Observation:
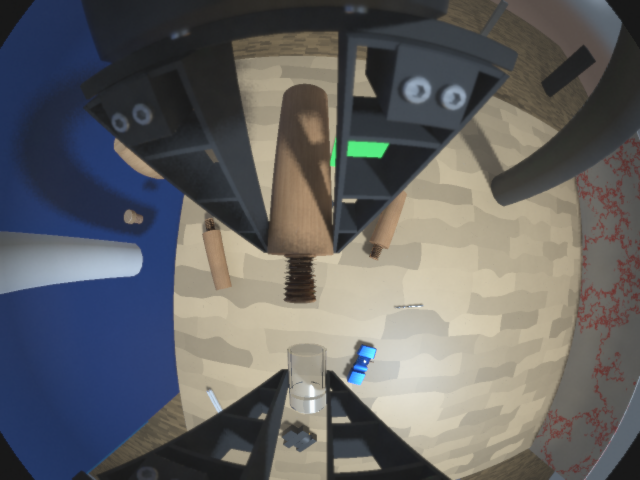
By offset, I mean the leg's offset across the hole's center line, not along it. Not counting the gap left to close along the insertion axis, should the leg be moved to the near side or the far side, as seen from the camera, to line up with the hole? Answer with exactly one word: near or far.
far
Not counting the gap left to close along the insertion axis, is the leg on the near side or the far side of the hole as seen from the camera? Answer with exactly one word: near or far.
near
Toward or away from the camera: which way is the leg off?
Toward the camera
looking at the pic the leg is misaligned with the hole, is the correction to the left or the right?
to the right
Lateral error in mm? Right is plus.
-3.1 mm
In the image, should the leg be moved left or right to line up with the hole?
Right
